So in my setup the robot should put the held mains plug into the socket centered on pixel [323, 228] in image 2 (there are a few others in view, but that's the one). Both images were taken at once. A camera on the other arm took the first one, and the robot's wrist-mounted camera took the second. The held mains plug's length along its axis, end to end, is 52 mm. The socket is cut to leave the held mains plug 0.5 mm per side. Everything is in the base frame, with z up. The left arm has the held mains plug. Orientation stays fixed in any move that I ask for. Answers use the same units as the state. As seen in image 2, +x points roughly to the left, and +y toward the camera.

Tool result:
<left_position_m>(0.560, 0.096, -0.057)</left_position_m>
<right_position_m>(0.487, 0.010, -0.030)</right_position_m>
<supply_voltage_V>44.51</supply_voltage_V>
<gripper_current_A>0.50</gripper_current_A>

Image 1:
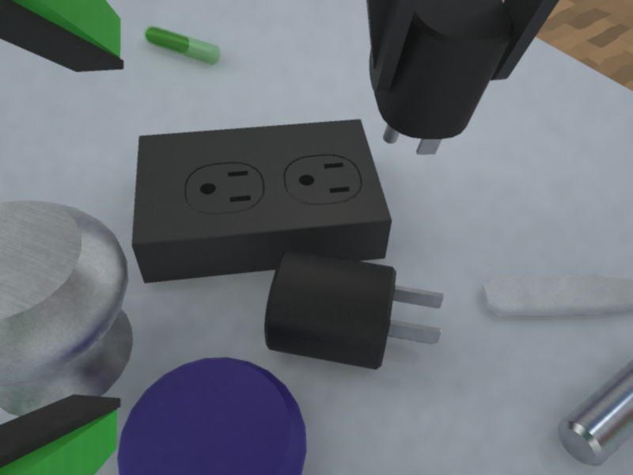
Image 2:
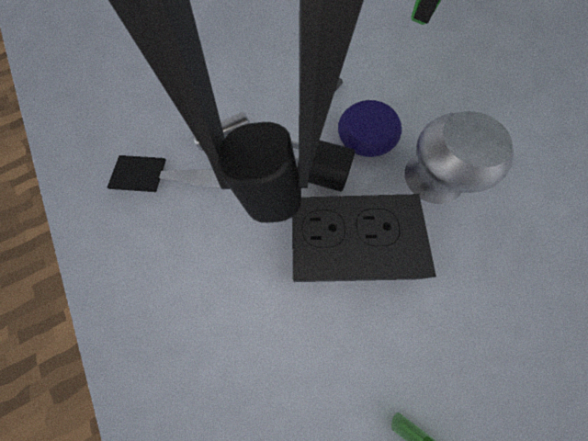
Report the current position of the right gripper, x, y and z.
(0.487, 0.010, -0.030)
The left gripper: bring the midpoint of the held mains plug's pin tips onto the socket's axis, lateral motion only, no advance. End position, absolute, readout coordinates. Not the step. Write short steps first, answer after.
Now at (0.560, 0.096, -0.057)
Move by (-0.027, 0.002, 0.000)
x: 0.560 - 0.027 = 0.533
y: 0.096 + 0.002 = 0.098
z: -0.057 + 0.000 = -0.057
=> (0.533, 0.098, -0.057)
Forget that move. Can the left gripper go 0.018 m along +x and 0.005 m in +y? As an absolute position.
(0.578, 0.101, -0.057)
